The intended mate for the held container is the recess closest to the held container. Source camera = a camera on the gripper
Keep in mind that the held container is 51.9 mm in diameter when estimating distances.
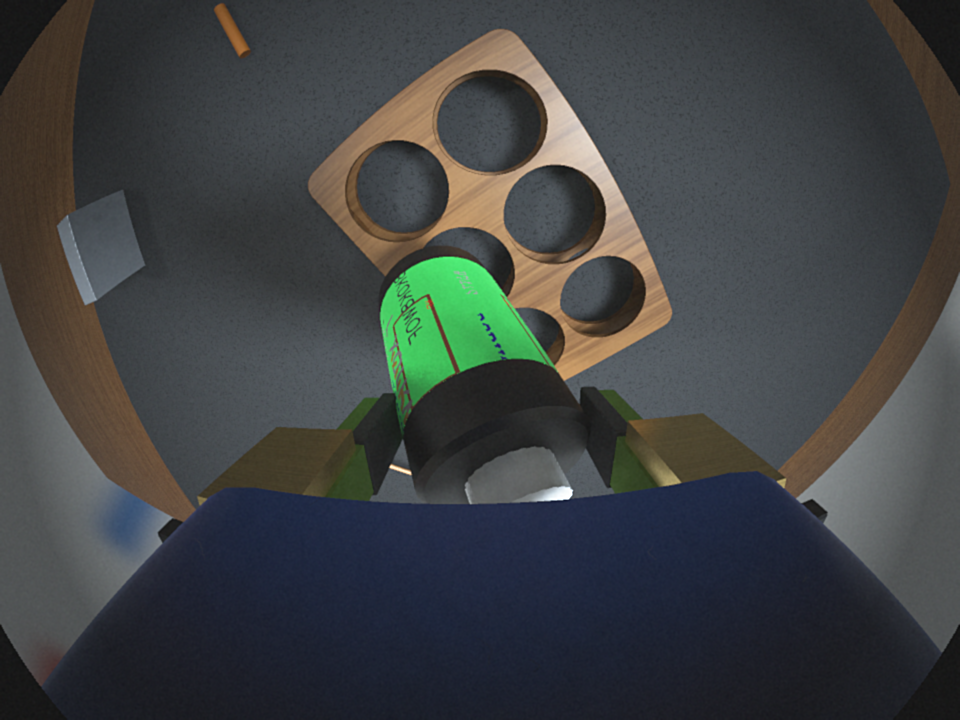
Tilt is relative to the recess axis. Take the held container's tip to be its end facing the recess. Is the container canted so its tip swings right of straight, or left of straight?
Left
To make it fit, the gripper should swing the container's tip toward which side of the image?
Right
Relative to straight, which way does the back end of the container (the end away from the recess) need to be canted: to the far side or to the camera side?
Camera side
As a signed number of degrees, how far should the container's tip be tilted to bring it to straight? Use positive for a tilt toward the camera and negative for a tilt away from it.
-3°
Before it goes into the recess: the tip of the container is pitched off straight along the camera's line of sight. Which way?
Toward the lens
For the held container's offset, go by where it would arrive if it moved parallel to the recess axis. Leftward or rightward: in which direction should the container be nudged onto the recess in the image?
Rightward
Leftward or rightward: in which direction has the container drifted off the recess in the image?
Leftward
